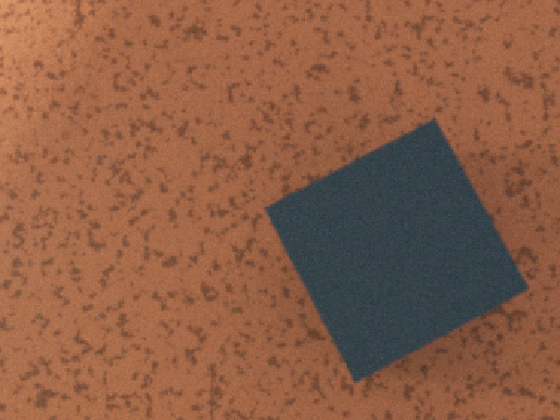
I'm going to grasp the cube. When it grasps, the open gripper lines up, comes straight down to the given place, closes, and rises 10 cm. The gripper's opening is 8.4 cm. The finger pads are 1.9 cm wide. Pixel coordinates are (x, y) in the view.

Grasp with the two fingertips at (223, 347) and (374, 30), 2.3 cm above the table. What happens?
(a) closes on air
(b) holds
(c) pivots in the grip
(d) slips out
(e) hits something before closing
d
